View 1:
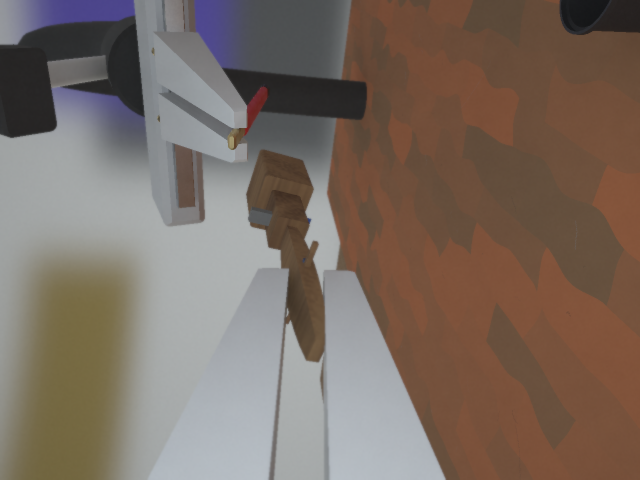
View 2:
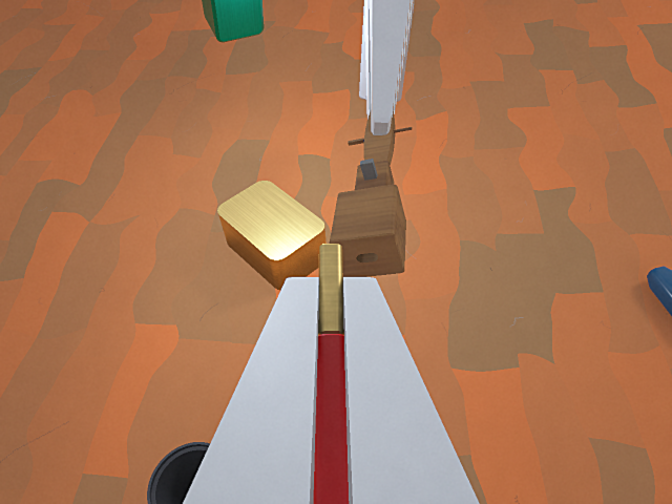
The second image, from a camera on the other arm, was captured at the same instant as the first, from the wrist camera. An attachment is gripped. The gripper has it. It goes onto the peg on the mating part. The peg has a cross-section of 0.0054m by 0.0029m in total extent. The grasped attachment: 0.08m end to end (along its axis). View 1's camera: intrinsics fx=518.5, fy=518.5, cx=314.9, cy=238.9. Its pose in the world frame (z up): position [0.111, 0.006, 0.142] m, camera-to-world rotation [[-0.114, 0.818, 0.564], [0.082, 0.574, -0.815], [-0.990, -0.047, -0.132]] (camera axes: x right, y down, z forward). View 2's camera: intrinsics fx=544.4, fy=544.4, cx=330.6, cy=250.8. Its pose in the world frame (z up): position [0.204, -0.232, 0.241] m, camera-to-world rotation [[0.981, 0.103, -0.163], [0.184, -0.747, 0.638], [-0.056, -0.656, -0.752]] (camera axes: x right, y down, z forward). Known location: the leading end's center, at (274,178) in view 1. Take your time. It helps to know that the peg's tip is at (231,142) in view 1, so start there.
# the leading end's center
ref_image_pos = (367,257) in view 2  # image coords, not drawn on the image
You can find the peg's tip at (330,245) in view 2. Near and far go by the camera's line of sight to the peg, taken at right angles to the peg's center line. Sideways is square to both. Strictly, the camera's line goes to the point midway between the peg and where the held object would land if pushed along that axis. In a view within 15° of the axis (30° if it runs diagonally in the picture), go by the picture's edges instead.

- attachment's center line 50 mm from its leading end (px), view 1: (296,265)
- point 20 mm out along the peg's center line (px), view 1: (221,158)
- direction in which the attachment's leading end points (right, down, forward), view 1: [-0.17, -0.52, 0.84]
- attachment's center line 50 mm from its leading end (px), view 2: (378,148)
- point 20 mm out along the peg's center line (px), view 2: (330,180)
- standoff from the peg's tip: 6.3 mm
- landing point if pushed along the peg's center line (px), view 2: (368,278)
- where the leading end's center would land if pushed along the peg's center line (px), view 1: (275,172)
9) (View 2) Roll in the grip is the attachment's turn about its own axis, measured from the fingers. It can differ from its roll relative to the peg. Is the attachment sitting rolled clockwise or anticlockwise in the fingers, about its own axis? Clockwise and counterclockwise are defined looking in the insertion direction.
clockwise
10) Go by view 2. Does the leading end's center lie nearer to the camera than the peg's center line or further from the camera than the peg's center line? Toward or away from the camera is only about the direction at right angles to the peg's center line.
further
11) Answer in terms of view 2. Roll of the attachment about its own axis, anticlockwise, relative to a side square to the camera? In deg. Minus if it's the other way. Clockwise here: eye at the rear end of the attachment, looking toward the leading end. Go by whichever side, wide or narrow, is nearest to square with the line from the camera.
-17.8
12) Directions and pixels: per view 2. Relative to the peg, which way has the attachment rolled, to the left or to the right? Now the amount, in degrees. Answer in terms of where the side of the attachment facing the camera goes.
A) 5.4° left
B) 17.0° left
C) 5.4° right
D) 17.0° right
B
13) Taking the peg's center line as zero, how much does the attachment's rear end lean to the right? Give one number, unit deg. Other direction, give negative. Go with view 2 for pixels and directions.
6.8
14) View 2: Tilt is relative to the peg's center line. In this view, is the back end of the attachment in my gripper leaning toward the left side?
No
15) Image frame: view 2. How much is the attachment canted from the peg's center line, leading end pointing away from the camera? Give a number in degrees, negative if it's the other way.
-10.8
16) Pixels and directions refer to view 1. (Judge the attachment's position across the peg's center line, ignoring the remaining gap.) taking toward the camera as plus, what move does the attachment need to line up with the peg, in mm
+3.2 mm
